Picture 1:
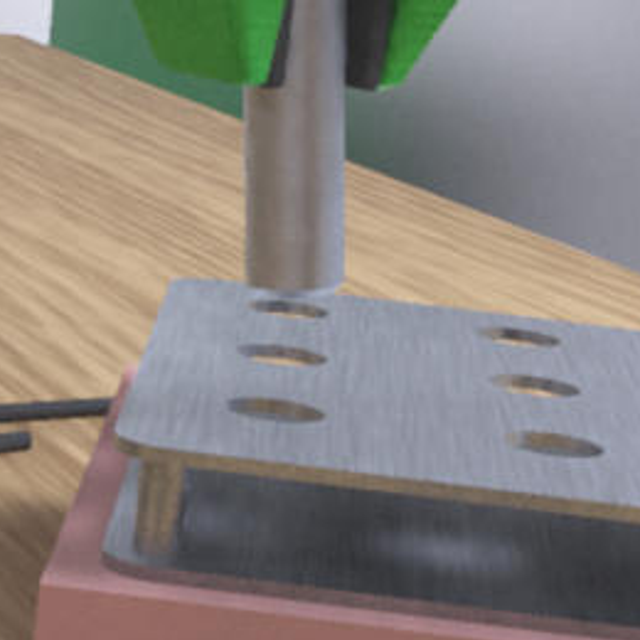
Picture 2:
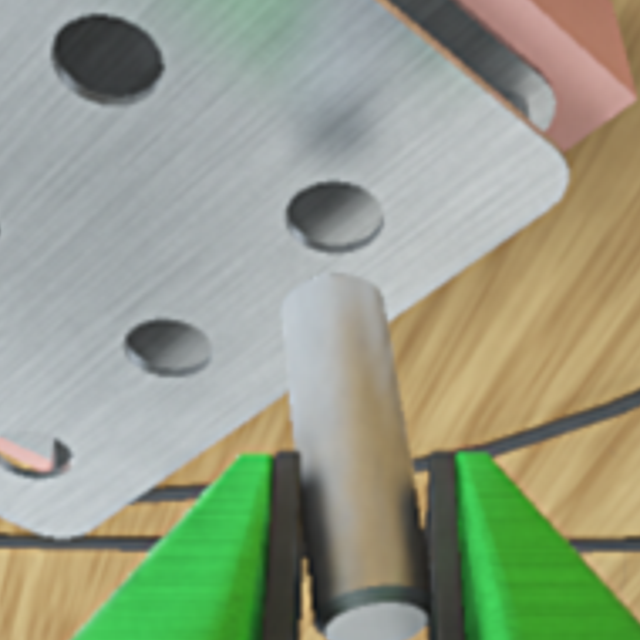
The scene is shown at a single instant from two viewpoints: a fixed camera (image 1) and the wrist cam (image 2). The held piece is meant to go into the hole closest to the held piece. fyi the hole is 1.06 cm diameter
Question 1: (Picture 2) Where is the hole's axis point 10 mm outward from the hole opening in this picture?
(332, 285)
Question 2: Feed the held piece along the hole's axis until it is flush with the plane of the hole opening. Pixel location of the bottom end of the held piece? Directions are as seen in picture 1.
(279, 411)
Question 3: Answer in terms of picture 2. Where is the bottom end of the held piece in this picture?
(332, 300)
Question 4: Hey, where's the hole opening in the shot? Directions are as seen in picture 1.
(274, 410)
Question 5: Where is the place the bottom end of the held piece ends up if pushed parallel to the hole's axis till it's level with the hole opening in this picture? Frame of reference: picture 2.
(334, 213)
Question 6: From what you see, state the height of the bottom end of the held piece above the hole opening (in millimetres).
12.7 mm
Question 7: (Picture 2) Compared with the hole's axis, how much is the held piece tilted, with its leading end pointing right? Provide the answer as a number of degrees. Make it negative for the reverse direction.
-7
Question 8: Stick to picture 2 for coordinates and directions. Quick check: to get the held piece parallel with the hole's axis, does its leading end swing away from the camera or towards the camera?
Away
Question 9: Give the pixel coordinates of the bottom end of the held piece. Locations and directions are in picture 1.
(295, 290)
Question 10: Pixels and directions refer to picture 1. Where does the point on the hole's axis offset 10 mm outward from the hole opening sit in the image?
(287, 315)
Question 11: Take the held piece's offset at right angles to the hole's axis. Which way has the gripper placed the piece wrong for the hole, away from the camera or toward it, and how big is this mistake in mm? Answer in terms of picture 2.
Toward the camera, 0.8 mm.
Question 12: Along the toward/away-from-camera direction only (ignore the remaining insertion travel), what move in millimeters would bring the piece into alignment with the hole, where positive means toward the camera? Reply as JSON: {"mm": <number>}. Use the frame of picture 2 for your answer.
{"mm": -0.8}
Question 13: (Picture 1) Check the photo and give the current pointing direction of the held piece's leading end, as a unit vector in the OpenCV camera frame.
[0.03, 0.93, 0.38]
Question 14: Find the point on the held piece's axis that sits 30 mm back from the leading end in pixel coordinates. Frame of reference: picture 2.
(370, 580)
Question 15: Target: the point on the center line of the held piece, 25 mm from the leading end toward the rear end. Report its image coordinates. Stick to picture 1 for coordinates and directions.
(293, 39)
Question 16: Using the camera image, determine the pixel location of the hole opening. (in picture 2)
(334, 218)
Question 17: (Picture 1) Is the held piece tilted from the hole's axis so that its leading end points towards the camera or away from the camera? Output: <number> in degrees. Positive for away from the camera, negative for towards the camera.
2
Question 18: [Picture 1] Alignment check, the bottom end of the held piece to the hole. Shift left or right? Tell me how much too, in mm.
Left, 0.5 mm
